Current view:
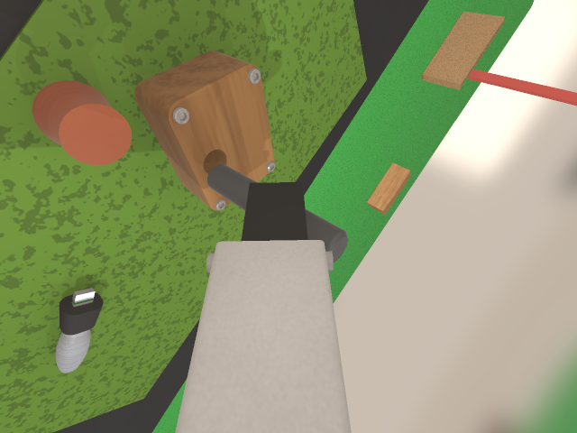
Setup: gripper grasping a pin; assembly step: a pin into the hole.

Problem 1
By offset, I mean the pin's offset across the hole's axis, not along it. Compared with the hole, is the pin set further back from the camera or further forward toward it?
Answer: Further forward

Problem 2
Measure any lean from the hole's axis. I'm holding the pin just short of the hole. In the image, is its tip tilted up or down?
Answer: Down

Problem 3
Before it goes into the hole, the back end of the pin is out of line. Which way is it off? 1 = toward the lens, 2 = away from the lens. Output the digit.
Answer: 1

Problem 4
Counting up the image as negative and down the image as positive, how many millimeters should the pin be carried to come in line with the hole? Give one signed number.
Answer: -5.1 mm
